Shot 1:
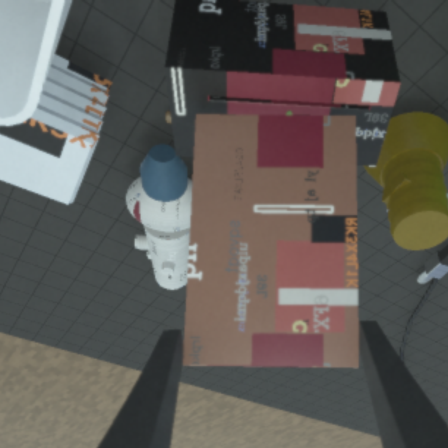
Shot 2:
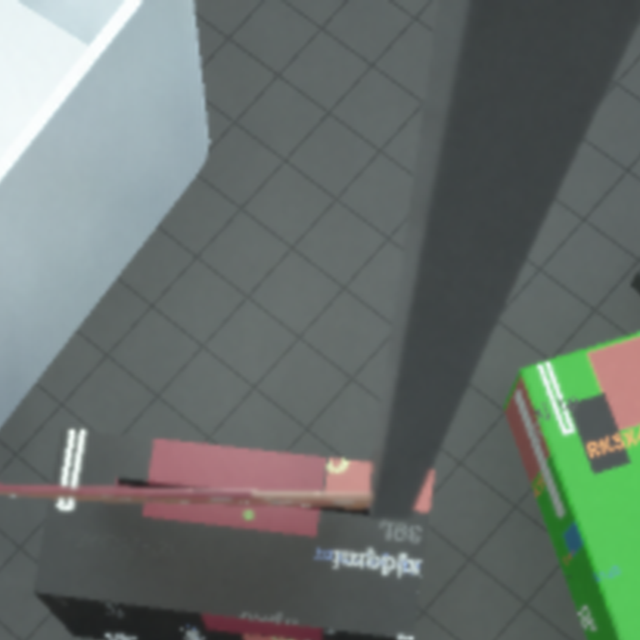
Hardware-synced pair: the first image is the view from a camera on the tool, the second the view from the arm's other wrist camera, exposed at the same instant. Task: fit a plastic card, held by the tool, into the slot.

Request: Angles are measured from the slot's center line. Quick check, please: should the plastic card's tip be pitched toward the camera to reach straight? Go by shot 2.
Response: Yes
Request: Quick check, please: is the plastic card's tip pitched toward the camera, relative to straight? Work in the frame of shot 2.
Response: No
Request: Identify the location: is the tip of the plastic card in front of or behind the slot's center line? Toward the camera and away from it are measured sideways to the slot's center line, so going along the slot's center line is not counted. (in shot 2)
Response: In front
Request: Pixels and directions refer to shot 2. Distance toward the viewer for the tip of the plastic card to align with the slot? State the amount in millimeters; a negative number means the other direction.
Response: -1.3
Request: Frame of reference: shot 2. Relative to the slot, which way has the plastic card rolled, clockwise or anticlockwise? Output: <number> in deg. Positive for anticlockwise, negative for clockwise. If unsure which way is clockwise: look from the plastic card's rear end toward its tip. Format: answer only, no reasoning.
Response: 5
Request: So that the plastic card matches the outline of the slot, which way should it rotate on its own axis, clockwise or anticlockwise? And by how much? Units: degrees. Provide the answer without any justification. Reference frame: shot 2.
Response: Clockwise, 5 deg
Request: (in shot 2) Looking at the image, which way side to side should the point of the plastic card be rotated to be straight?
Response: Left
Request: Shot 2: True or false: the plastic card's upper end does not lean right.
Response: true
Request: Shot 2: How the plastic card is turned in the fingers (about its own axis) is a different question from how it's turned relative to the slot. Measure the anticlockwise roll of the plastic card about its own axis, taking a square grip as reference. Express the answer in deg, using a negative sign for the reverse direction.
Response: 1
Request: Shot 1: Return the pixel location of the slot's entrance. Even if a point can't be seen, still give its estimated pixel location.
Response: (290,103)
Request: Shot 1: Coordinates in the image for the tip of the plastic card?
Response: (275,115)
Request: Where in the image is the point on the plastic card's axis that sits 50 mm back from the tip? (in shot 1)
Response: (273,255)
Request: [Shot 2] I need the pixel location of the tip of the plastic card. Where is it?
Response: (224,502)
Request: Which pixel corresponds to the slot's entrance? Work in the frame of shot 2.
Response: (251,497)
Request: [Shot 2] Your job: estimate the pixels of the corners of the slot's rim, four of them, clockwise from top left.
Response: (123,479), (382,509), (382,515), (122,485)
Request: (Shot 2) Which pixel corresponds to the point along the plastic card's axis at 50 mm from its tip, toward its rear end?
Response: (189,497)
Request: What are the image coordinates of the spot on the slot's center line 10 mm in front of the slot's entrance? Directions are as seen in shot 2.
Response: (249,479)
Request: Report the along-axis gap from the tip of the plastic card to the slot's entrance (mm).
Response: 3.0 mm
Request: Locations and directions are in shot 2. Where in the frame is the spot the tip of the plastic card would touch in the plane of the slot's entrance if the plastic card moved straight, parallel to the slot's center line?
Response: (225,507)
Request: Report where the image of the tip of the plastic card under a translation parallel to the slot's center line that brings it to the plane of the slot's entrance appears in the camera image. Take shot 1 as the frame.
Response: (275,109)
